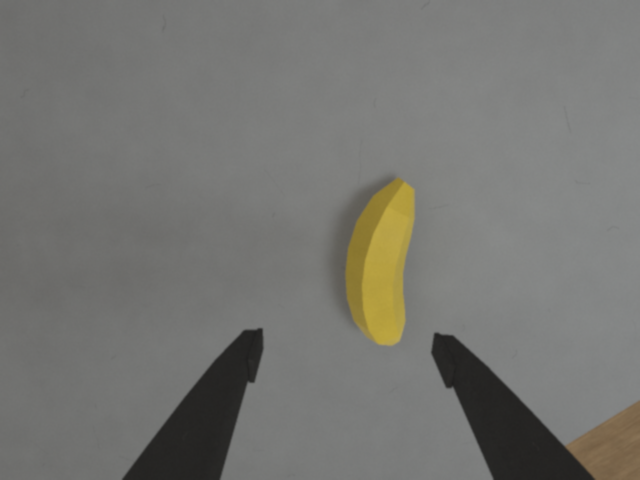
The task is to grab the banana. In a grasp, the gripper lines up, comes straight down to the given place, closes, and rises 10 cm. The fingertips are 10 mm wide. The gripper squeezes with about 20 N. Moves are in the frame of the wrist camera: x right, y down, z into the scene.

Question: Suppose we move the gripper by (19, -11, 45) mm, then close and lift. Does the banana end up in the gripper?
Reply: No.

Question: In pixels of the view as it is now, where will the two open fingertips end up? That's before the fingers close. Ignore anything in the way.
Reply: (313, 292) and (441, 295)

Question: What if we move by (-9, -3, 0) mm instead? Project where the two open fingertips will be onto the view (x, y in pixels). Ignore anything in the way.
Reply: (239, 331) and (408, 335)

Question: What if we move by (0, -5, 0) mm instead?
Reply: (263, 326) and (432, 330)

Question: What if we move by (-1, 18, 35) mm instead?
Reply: (273, 355) and (407, 359)

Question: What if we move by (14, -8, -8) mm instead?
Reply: (298, 322) and (477, 327)

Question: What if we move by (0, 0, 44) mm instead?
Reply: (277, 314) and (405, 317)

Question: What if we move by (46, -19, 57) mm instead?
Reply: (363, 274) and (482, 277)
